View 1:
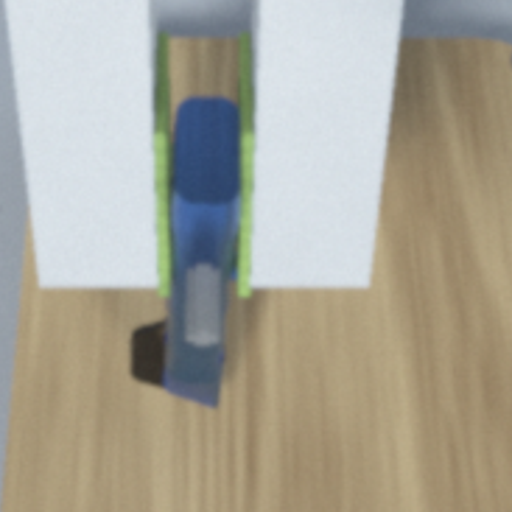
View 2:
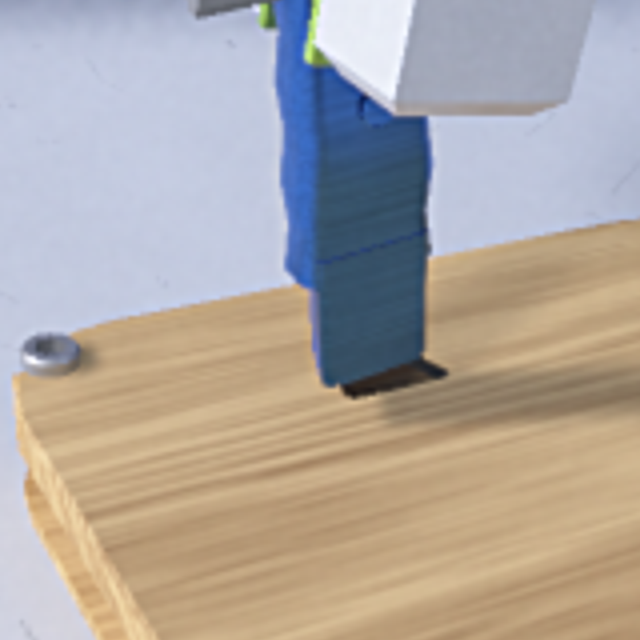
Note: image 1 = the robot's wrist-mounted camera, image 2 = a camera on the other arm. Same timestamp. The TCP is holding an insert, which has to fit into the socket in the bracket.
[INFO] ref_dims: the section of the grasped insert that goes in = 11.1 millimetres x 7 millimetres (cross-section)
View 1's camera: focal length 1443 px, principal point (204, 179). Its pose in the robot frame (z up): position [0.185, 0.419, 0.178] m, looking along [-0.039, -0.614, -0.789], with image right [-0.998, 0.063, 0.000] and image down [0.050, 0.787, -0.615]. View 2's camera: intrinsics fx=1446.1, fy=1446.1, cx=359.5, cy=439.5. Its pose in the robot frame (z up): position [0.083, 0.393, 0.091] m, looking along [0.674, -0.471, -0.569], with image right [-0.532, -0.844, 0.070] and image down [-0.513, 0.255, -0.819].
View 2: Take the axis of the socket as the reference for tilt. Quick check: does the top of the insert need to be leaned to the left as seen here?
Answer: No.
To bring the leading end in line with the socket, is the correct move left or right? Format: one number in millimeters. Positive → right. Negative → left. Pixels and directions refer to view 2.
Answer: +2
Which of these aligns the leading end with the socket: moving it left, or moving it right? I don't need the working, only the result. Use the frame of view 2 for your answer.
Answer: Right
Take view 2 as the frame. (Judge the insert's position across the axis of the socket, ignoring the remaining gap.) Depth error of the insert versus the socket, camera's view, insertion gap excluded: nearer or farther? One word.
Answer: nearer
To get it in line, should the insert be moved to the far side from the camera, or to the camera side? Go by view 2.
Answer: To the far side from the camera, 6 mm.
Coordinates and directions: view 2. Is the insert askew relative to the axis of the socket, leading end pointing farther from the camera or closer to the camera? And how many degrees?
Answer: Farther, 5°
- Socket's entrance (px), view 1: (160, 353)
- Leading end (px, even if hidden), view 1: (192, 368)
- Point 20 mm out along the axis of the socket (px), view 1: (156, 267)
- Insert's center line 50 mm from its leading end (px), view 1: (207, 158)
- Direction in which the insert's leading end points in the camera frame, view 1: [-0.04, 0.52, 0.85]
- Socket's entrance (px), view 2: (383, 369)
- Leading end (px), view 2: (360, 354)
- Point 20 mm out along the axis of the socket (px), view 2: (399, 188)
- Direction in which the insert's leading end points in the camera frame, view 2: [0.01, 0.77, 0.64]
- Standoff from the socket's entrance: 5 mm
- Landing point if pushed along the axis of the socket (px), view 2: (356, 401)
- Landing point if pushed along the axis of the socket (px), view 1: (192, 389)
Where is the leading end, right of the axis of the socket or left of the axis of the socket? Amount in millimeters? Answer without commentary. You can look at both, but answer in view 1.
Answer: Right, 4 mm
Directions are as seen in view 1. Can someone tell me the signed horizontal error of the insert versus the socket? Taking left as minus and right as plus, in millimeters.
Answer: +4 mm
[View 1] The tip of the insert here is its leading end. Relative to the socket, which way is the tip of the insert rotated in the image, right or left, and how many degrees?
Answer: Left, 2 degrees
